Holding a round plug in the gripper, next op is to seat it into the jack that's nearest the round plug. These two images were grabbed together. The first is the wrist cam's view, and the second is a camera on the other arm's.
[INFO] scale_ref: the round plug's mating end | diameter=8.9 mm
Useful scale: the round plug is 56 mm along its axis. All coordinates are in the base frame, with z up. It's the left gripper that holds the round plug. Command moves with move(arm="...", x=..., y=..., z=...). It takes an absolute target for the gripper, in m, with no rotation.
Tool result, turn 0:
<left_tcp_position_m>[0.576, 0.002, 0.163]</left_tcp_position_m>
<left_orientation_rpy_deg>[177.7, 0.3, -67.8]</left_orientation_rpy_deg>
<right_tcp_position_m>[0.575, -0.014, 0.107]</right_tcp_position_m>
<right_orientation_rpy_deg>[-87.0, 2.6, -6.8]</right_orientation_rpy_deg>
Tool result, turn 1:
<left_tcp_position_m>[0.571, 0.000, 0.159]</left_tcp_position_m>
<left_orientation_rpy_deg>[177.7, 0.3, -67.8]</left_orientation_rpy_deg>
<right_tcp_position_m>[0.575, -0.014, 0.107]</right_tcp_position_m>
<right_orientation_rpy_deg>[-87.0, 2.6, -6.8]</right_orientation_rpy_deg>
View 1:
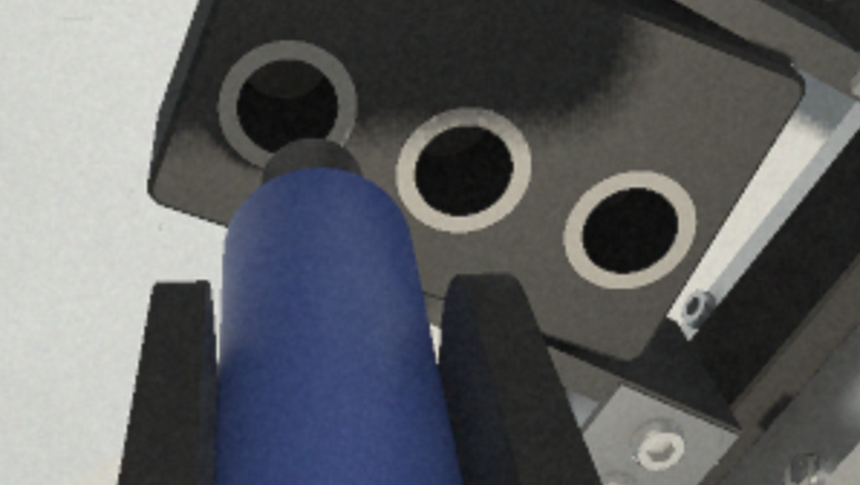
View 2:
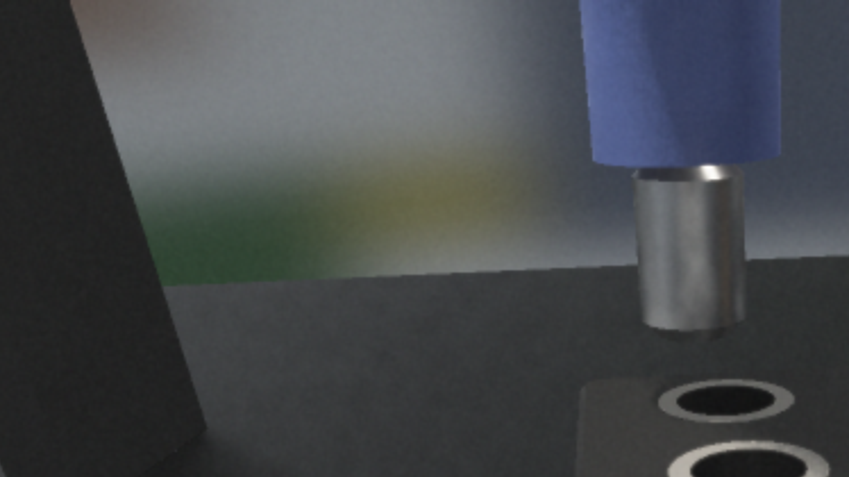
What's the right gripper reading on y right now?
-0.014 m
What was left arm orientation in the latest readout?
[177.7, 0.3, -67.8]
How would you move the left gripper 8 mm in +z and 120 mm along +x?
move(arm="left", x=0.691, y=0.000, z=0.167)
